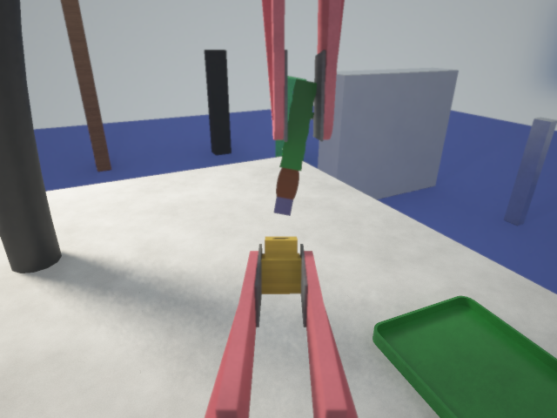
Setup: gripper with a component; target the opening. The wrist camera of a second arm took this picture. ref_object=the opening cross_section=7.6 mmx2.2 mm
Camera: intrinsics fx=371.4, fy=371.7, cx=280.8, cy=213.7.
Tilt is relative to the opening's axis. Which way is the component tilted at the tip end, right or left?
Left
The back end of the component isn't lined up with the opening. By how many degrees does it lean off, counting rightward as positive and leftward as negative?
+10.6°
